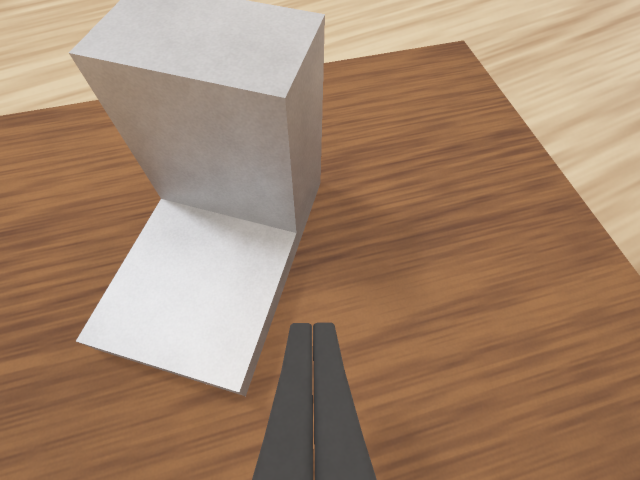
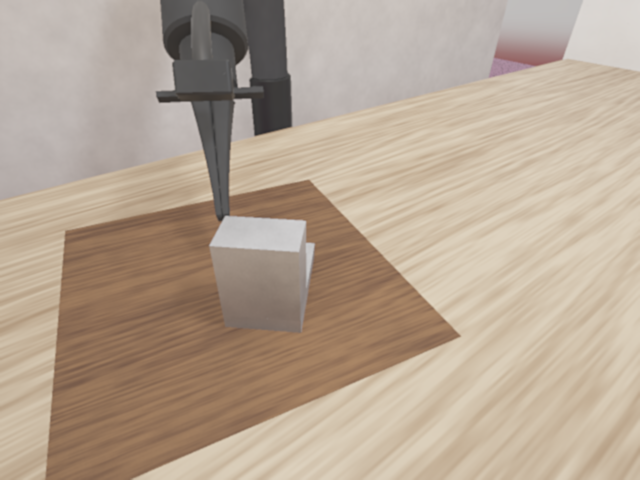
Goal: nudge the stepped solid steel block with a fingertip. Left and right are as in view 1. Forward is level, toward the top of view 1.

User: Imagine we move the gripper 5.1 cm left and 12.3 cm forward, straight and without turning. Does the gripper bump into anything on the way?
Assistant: Yes.

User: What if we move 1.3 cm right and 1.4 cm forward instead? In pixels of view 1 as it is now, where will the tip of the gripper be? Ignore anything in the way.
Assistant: [365, 290]
